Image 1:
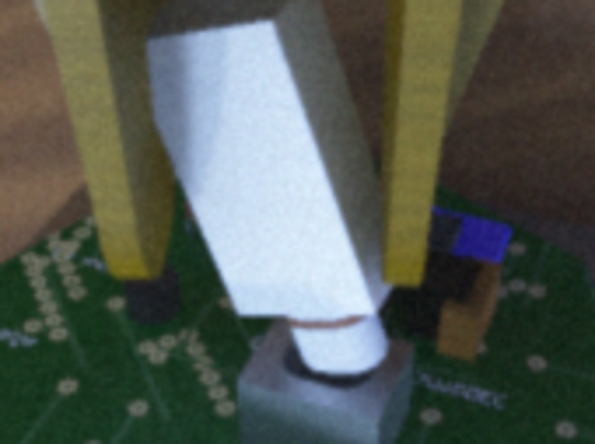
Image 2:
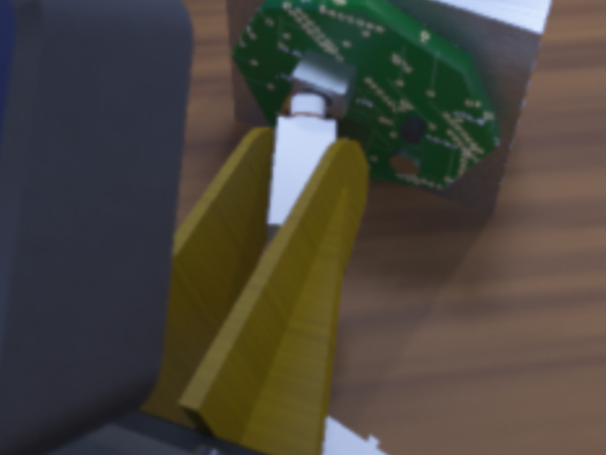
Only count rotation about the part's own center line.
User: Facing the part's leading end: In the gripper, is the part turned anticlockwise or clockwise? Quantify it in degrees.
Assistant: anticlockwise, 23°
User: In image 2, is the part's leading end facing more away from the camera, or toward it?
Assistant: away
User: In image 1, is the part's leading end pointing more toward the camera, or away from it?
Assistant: away
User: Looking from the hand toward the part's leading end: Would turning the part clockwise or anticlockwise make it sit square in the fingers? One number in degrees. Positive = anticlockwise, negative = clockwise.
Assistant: +23
